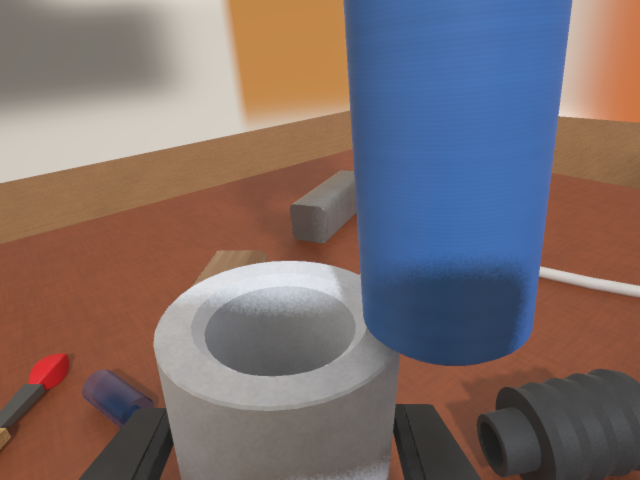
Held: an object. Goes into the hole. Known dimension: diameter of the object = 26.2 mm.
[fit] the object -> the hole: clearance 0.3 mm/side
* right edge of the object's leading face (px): [515, 319]
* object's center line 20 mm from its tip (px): [446, 205]
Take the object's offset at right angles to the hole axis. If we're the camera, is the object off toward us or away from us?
toward us
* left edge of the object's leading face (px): [374, 321]
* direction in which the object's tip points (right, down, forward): [0.09, 0.92, 0.39]
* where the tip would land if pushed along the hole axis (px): [441, 331]
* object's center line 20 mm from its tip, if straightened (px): [459, 206]
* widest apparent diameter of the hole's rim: 152 px
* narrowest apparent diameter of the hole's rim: 88 px
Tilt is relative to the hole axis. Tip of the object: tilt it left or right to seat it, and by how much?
Left by 5°
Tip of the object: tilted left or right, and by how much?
Right by 5°
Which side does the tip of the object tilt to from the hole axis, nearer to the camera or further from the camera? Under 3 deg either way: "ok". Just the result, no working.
ok
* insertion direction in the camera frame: [0.00, 0.91, 0.41]
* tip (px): [443, 320]
